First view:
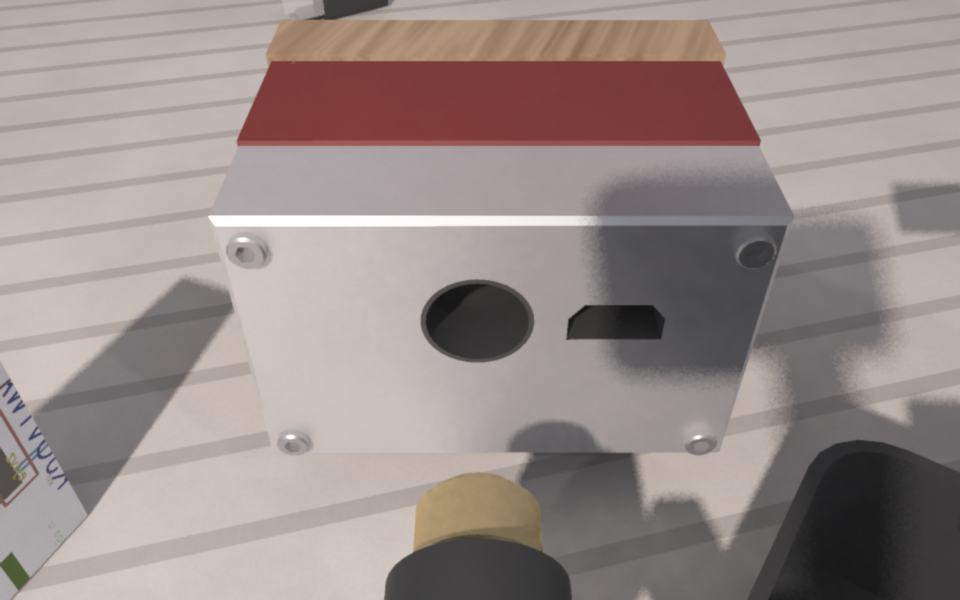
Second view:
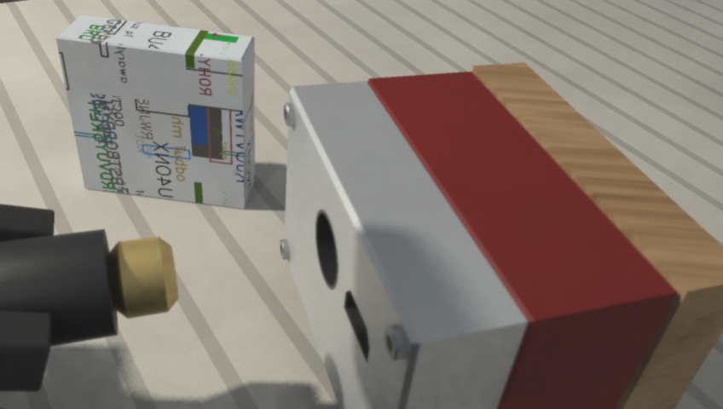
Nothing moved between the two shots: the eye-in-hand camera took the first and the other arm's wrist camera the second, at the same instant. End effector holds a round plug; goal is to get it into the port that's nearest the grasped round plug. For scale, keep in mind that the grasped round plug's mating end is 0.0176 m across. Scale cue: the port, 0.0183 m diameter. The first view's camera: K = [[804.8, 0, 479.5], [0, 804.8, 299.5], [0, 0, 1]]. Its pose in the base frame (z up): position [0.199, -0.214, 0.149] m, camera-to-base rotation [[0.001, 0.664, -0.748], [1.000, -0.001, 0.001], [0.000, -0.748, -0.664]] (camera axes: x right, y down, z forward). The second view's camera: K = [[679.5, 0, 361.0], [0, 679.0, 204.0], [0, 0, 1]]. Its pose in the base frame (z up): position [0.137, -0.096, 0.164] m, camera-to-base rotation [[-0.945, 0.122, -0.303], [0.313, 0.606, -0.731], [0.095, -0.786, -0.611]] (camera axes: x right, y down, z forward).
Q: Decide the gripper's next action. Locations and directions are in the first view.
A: It's lined up and straight, so slide it straight in.

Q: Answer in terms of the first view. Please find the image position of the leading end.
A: [478, 498]

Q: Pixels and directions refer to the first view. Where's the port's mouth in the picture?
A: [477, 322]

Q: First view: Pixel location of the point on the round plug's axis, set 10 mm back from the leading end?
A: [478, 561]

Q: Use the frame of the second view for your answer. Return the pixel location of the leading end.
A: [174, 272]

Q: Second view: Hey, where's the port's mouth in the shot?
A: [326, 249]

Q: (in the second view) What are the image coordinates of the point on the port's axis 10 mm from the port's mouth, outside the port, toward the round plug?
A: [286, 255]

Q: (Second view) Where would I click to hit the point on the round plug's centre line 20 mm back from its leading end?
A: [82, 286]

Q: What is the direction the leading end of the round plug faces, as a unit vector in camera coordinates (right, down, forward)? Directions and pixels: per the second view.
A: [0.94, -0.12, 0.30]

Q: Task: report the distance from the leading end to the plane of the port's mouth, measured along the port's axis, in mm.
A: 36.5

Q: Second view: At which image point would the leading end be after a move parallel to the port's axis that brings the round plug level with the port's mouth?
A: [326, 249]

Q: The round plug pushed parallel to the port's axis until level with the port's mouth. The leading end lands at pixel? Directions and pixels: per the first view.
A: [478, 322]
